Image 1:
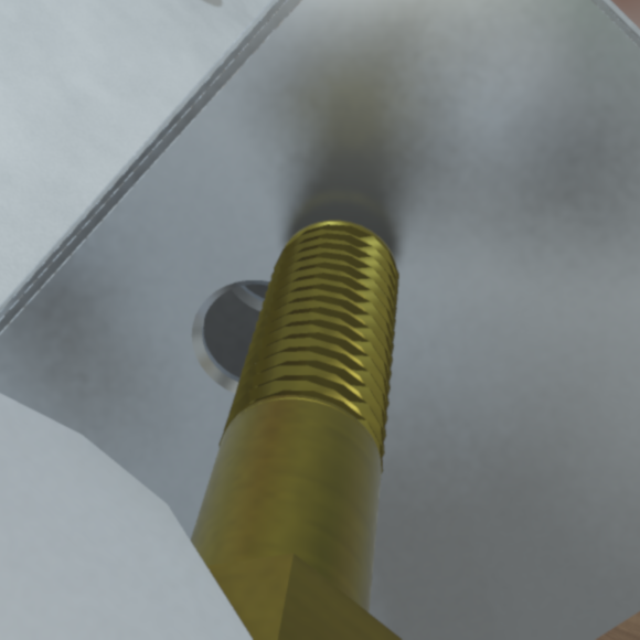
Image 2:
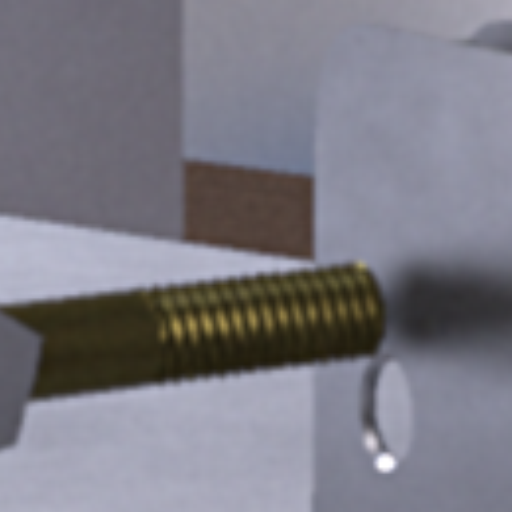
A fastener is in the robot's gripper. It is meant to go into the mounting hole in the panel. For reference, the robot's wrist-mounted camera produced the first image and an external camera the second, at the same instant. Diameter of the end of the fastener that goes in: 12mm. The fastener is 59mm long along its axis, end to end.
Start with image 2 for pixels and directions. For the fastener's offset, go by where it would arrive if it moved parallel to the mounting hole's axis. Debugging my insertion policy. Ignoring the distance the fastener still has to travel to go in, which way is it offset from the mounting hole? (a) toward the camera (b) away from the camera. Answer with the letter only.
a

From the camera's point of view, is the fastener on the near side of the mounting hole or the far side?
The near side.

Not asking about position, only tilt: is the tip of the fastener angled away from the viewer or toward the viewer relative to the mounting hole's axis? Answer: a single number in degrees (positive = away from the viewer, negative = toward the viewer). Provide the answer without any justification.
0

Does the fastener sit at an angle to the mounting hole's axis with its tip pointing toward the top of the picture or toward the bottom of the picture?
Up

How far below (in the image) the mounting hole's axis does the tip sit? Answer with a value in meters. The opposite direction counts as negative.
-0.0123

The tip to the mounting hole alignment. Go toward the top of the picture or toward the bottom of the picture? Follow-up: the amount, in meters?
0.0123 m down
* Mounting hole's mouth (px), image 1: (258, 341)
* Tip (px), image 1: (337, 273)
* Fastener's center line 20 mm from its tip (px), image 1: (313, 391)
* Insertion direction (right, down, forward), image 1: [0.14, -0.41, 0.90]
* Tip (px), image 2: (366, 309)
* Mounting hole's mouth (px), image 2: (385, 411)
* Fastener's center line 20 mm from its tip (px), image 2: (213, 328)
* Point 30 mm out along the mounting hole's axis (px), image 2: (155, 430)
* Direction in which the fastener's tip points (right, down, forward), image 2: [0.87, -0.15, 0.47]
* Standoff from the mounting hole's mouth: 0.0027 m
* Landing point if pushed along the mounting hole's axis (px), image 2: (386, 308)
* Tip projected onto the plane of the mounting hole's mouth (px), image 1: (339, 261)
